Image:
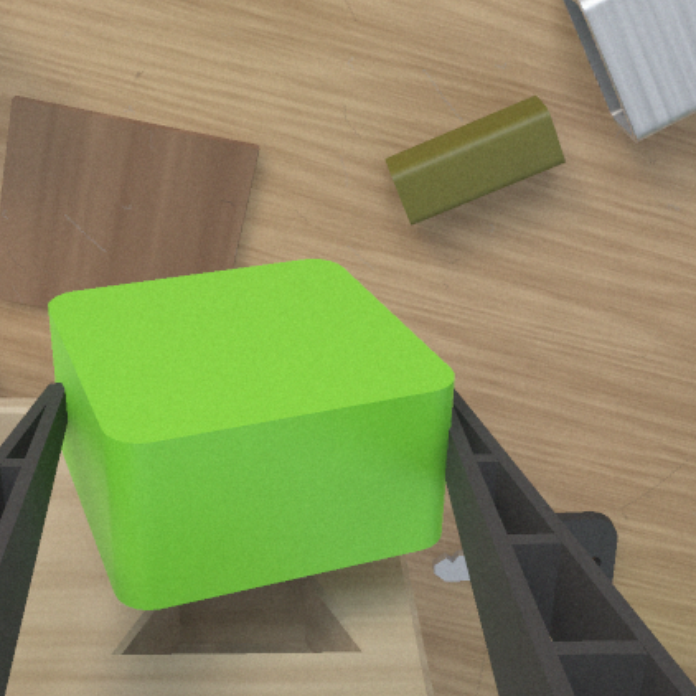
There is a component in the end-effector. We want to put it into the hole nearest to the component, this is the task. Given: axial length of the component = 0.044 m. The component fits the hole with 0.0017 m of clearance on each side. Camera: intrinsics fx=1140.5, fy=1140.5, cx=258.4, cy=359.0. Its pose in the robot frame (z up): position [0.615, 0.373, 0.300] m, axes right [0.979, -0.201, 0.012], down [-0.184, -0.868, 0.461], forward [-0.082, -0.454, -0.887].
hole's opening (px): (241, 610)
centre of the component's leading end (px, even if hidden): (241, 561)
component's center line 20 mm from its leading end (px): (240, 464)
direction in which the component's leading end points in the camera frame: [0.00, 0.89, 0.46]
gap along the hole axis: 0.0049 m
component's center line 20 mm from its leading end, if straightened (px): (240, 464)
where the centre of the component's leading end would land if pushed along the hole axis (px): (242, 583)
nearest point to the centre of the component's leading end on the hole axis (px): (241, 587)
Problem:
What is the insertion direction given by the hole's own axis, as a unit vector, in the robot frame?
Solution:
[-0.20, -0.98, 0.00]
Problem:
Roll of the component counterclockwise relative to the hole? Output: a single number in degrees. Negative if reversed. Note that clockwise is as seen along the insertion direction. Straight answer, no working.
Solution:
18.6
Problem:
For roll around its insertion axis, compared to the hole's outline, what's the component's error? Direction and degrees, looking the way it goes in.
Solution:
Counterclockwise 18.6°
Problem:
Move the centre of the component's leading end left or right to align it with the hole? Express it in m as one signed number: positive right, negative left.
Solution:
-0.0001
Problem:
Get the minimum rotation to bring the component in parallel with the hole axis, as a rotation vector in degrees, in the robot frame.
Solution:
[0, 0, 0]
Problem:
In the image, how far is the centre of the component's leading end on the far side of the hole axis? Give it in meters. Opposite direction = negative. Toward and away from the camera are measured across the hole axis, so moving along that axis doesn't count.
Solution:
0.0073
